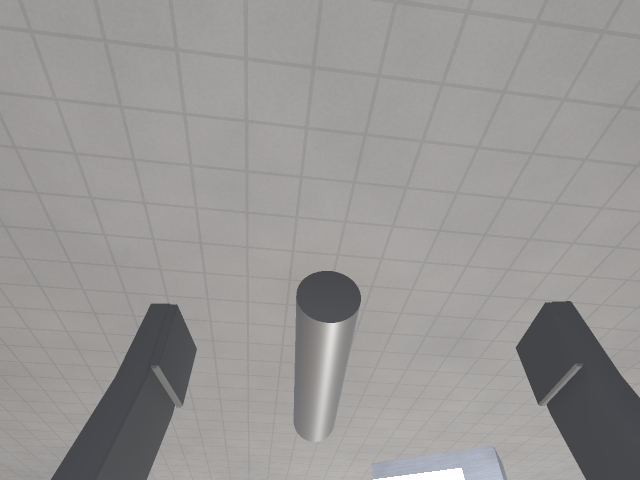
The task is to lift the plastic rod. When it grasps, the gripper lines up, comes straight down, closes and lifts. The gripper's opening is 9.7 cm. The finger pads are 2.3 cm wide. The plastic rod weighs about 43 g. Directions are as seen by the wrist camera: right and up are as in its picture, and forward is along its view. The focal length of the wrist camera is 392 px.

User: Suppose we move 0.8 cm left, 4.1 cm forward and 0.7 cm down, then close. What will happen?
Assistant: It's held firmly, and lifts cleanly.

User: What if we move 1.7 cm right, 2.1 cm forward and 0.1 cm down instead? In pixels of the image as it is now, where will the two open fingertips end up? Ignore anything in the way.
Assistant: (257, 316) and (544, 315)

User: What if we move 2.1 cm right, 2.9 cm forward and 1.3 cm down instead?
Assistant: (272, 345) and (543, 344)
